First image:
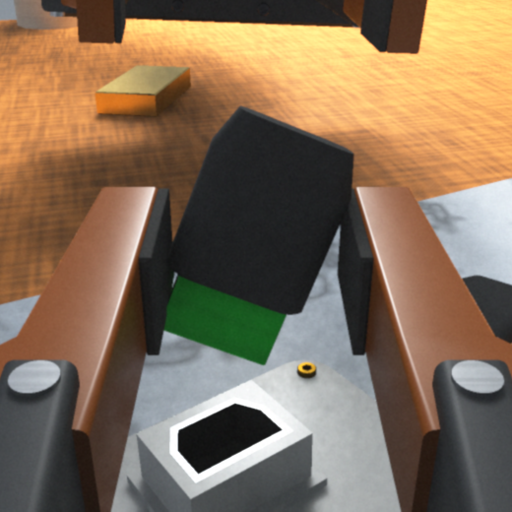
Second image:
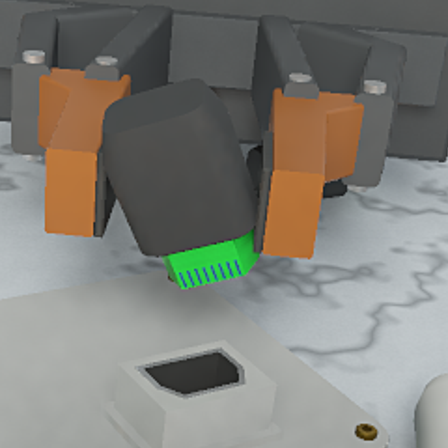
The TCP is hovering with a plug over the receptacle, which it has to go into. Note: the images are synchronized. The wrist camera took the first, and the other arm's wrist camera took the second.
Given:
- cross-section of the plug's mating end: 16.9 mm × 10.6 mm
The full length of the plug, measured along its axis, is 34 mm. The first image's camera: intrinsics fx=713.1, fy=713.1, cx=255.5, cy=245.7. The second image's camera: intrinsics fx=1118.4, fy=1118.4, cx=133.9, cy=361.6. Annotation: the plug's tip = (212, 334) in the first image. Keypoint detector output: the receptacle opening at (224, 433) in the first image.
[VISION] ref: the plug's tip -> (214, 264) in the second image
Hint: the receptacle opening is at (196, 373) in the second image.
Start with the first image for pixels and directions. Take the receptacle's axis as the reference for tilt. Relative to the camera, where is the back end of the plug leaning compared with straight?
Away from the camera

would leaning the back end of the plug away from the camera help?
no

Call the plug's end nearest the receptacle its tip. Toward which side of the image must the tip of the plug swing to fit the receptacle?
Right

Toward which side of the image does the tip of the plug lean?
Left

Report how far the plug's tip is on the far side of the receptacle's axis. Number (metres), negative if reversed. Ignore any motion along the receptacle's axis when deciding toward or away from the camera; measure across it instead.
-0.002

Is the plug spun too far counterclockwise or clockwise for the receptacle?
Clockwise

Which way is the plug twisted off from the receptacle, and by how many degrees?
Clockwise, 36°

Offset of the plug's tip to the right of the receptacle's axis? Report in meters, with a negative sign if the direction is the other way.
-0.001

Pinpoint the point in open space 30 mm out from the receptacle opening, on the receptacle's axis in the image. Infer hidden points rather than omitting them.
(216, 283)

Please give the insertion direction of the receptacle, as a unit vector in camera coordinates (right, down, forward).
[0.02, 0.89, 0.46]

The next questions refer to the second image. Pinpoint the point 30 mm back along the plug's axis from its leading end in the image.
(161, 127)

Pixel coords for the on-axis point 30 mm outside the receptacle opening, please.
(214, 229)

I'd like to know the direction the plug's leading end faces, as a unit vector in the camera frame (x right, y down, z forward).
[0.34, 0.70, 0.62]

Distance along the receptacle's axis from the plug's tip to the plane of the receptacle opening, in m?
0.022 m

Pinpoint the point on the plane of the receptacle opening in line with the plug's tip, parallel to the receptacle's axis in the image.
(201, 368)

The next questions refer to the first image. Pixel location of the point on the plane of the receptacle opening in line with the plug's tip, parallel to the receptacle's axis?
(218, 442)

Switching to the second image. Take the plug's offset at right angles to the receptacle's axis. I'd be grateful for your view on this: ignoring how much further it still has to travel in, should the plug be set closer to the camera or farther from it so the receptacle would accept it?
closer

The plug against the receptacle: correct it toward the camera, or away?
toward the camera

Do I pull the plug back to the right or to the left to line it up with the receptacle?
left

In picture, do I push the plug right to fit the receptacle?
No

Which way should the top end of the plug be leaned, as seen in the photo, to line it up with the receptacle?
Right

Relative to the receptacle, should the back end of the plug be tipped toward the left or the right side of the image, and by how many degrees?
Toward the right side, 23 degrees
